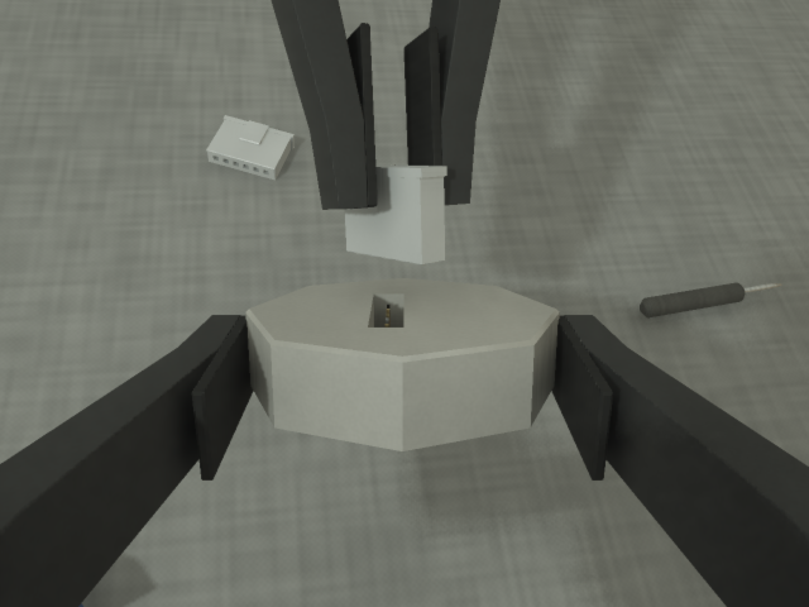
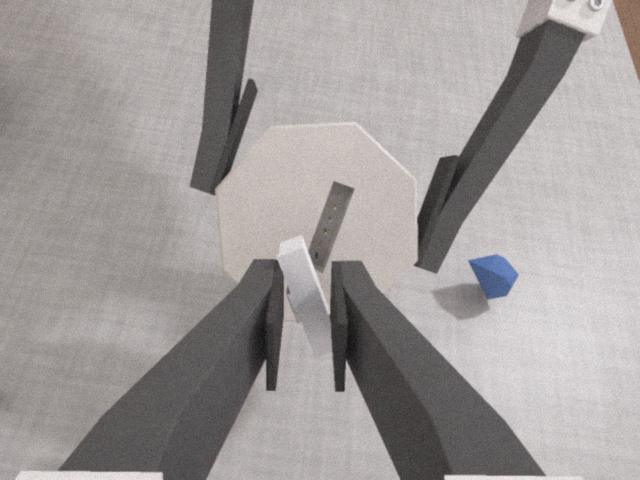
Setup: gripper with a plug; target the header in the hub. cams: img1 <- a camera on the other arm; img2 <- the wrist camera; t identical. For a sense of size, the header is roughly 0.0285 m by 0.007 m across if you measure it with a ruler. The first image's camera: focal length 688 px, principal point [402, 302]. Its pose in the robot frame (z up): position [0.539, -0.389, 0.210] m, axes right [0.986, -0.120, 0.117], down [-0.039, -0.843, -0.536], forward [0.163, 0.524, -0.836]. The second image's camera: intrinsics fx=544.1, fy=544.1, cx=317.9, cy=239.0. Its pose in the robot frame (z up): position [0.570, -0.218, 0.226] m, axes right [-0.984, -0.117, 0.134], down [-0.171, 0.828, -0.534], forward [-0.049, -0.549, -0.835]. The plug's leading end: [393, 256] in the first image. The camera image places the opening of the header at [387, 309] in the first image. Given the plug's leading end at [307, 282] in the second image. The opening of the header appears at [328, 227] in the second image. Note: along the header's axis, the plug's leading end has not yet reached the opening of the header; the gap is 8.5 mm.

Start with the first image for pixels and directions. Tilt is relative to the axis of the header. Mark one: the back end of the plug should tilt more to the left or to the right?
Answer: right
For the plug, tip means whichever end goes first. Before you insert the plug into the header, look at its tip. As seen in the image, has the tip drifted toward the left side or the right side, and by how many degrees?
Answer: The right side, 2 degrees
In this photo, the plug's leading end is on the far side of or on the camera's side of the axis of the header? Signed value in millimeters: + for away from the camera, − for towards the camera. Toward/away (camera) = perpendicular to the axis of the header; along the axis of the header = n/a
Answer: 16.3
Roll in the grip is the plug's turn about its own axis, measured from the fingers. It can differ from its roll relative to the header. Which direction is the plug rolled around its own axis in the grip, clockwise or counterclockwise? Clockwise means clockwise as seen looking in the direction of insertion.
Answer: Counterclockwise
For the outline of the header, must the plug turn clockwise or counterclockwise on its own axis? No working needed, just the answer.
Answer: Clockwise
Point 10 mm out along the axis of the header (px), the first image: [387, 262]
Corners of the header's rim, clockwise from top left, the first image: [373, 294], [403, 294], [404, 327], [367, 327]
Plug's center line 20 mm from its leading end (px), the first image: [390, 168]
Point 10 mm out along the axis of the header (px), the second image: [329, 233]
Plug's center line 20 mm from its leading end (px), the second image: [309, 303]
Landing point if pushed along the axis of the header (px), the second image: [307, 274]
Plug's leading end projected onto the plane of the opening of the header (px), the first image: [393, 292]
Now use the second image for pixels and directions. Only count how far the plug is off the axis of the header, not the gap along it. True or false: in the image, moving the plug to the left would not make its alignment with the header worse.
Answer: False
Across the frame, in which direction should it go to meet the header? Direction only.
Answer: right
